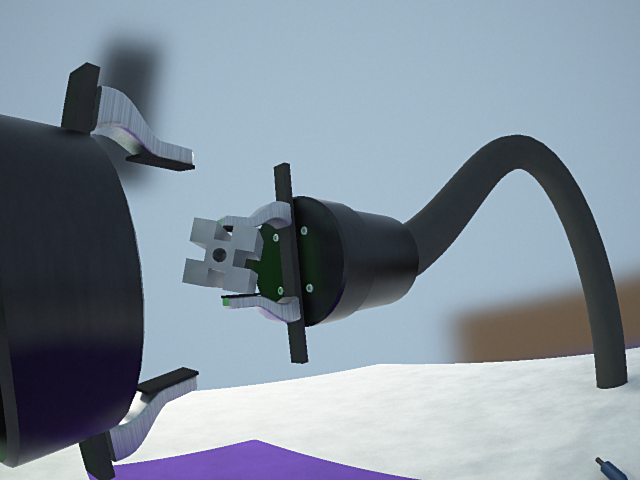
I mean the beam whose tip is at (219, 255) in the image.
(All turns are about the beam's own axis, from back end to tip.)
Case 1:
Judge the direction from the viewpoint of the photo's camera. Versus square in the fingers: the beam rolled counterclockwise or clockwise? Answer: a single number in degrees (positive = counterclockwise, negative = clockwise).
-14

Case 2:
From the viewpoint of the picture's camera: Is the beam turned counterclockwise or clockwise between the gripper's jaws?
Clockwise

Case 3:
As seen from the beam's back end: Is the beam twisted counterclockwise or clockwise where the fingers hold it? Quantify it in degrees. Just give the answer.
14° counterclockwise

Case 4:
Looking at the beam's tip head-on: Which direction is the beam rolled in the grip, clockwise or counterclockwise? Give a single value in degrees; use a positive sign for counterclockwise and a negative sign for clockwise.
-14
